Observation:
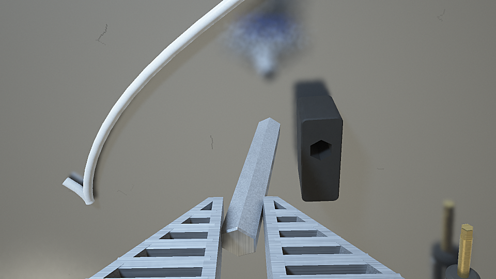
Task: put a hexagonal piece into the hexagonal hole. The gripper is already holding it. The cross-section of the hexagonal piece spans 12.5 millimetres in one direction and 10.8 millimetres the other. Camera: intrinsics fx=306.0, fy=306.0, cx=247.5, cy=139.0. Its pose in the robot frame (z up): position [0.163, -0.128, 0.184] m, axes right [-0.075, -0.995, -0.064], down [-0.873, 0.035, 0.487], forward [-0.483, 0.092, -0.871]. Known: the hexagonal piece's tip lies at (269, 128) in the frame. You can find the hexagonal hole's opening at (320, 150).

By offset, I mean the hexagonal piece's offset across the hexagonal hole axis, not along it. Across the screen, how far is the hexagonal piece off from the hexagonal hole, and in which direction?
25.2 mm to the left

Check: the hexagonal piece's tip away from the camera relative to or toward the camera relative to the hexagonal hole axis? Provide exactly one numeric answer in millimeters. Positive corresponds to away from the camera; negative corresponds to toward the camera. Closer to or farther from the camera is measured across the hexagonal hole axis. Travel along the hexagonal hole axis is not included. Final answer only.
-25.2

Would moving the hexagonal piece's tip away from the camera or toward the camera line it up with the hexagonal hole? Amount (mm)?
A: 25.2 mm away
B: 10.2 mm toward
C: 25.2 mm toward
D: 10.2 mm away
A

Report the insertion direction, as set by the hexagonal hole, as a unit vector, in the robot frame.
[0.00, 0.00, -1.00]

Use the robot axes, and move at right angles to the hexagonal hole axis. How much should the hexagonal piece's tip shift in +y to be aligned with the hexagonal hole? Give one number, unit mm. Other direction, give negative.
-28.3

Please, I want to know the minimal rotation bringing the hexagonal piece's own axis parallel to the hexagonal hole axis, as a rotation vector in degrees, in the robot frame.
[7, 0, 0]

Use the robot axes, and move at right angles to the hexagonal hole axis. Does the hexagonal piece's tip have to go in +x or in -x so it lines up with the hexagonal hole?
-x

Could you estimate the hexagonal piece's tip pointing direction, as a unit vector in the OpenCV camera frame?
[0.19, -0.48, 0.86]

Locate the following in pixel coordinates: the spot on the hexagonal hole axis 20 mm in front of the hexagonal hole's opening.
(326, 170)

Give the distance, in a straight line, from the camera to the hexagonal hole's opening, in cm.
17.9 cm

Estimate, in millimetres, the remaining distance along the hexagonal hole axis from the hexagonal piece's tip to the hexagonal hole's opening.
12.0 mm

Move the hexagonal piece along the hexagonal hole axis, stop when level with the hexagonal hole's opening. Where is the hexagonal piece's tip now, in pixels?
(269, 117)
